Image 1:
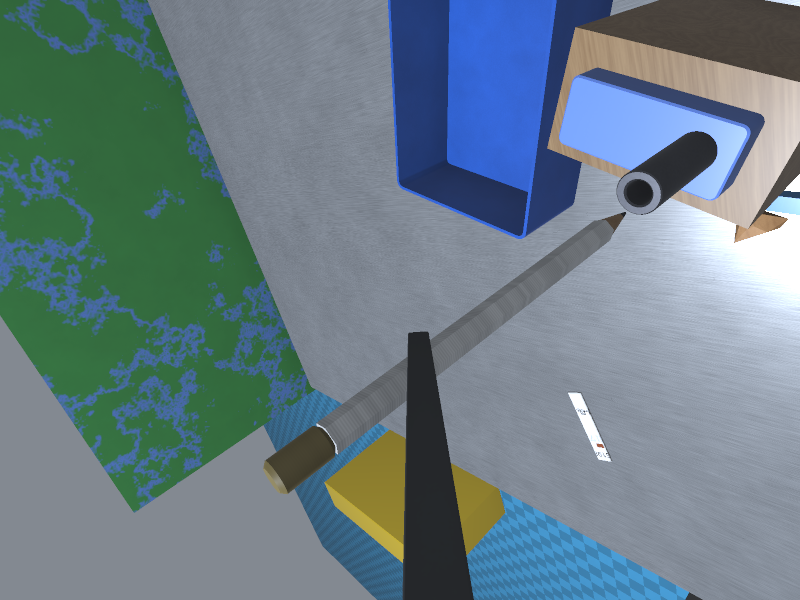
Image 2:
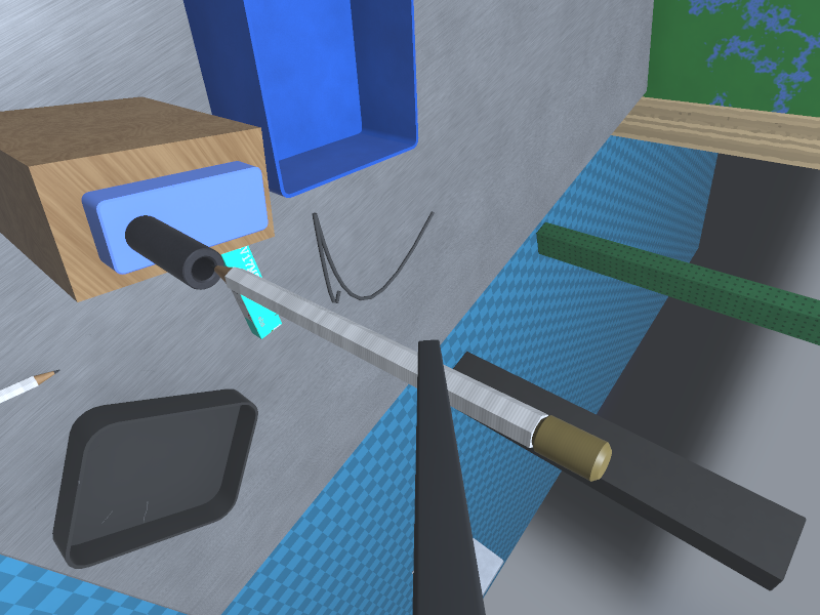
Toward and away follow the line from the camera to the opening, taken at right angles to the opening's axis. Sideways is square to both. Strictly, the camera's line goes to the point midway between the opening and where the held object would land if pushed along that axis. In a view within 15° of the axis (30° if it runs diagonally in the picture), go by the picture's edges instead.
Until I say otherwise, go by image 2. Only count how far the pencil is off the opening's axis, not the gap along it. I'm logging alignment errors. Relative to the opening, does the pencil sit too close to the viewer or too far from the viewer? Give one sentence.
It sits too close to the viewer.
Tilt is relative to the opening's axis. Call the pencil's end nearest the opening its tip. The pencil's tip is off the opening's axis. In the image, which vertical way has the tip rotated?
Down
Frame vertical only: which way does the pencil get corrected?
Toward the bottom
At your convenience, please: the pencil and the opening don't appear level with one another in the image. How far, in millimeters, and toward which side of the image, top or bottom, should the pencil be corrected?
Toward the bottom, 2.2 mm
